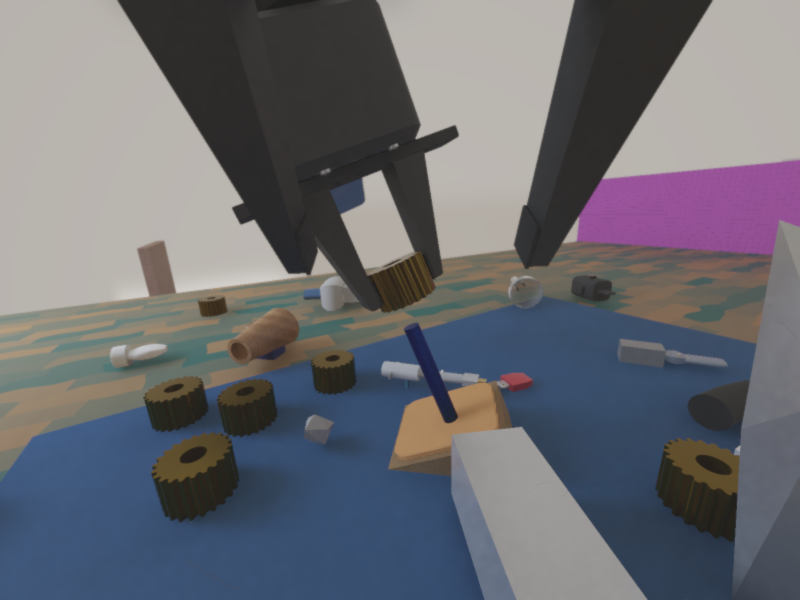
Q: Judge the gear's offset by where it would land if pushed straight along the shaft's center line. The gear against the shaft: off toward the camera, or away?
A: away

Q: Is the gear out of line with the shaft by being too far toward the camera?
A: No

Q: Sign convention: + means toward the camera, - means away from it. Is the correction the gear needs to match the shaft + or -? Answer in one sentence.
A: The correction is +.

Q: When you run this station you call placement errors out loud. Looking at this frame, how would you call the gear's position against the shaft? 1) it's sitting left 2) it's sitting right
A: 2

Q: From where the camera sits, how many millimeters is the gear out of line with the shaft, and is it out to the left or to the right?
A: 4.4 mm, to the right
